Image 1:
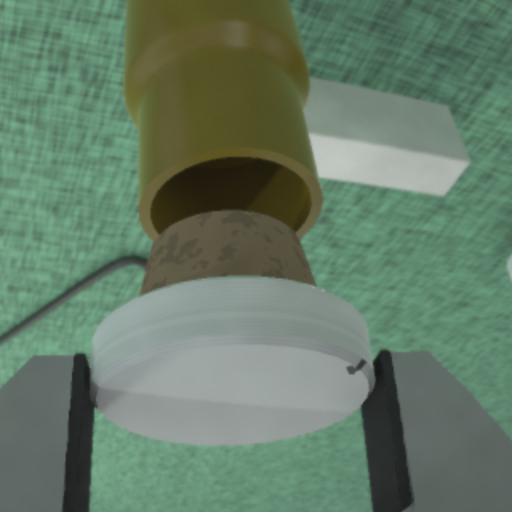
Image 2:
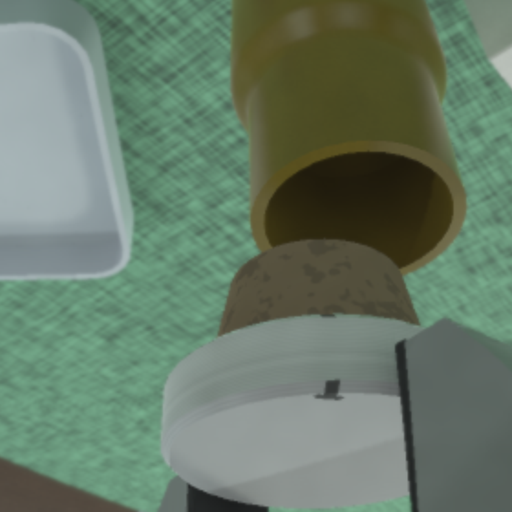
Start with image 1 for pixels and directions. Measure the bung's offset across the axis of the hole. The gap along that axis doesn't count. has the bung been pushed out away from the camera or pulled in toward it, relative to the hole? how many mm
pulled in toward the camera, 8 mm

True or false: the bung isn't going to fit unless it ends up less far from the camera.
False

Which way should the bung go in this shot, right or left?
It should go right.

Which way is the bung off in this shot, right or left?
It's off to the left.

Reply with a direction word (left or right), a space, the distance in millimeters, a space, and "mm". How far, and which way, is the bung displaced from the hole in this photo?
left 2 mm

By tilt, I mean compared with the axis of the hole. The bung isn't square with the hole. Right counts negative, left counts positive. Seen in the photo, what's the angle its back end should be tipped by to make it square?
-2°
